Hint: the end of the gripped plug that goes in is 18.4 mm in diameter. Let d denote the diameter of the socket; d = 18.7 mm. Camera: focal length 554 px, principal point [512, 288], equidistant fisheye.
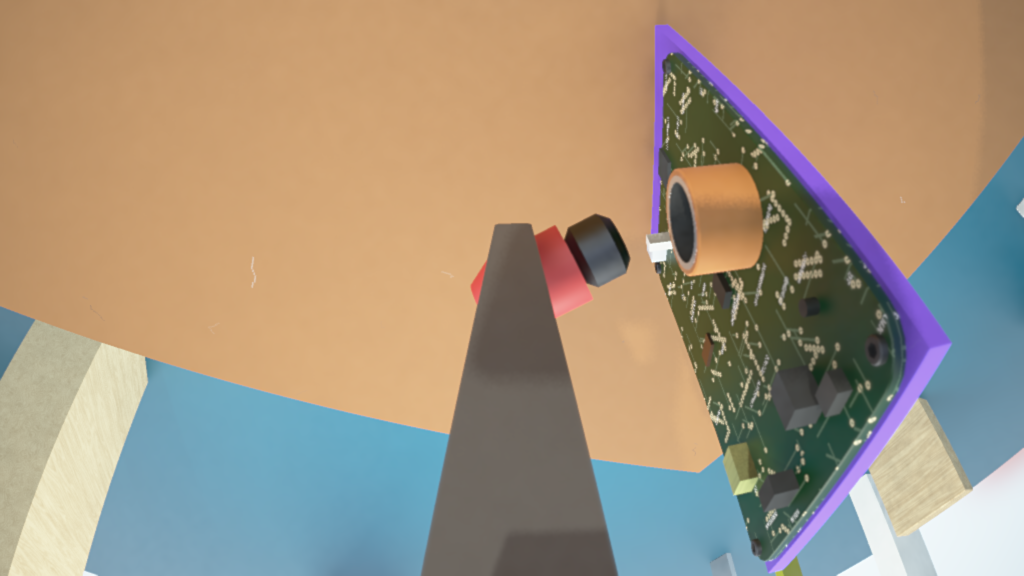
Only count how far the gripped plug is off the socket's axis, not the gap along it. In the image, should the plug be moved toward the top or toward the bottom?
Top
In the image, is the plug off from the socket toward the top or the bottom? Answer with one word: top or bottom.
bottom
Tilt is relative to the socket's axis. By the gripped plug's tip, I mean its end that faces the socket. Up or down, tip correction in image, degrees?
Down 19.3°
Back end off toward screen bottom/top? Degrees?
Toward screen bottom, 19.3°
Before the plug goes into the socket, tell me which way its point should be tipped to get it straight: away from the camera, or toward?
Away
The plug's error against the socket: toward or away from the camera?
Away
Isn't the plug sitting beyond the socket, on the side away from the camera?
Yes
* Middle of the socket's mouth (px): [681, 222]
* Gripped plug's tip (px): [619, 238]
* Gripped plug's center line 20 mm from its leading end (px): [554, 271]
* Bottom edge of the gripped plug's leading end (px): [630, 259]
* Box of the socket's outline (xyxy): [669, 182, 694, 263]
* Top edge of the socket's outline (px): [675, 182]
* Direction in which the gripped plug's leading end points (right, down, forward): [0.89, -0.45, -0.10]
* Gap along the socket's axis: 10.1 mm
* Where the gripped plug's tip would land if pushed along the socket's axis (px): [654, 234]
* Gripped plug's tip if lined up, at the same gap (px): [638, 227]
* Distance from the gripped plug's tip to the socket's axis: 27.0 mm
